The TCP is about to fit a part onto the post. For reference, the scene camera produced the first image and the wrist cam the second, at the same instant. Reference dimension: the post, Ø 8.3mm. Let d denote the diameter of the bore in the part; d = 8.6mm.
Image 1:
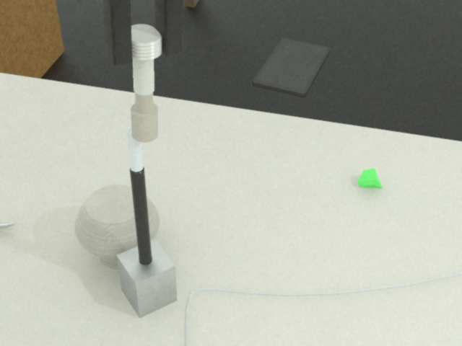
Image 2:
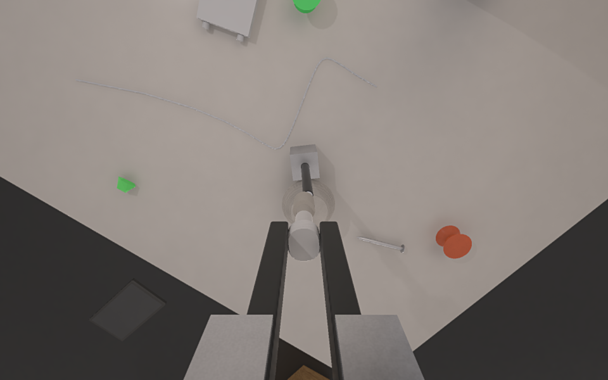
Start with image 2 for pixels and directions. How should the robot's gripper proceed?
Tilt the part's back end 3° further from the camera, pivoting on its leading end. Shift the part 4.0 mm to the right and 9.1 mm further from the camera. Then push it straight on.
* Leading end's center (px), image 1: x=145, y=134
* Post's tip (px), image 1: x=133, y=129
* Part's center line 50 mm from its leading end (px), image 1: x=143, y=68
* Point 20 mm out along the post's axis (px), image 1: x=130, y=104
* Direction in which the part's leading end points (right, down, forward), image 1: [-0.07, 0.74, 0.67]
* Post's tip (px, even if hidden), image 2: x=309, y=210
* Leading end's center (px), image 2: x=303, y=201
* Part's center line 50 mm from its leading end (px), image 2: x=303, y=227
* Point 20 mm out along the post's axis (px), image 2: x=310, y=221
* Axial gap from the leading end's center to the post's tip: 0.7 mm
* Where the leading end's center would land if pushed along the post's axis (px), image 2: x=303, y=200
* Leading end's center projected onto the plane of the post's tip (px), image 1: x=145, y=135
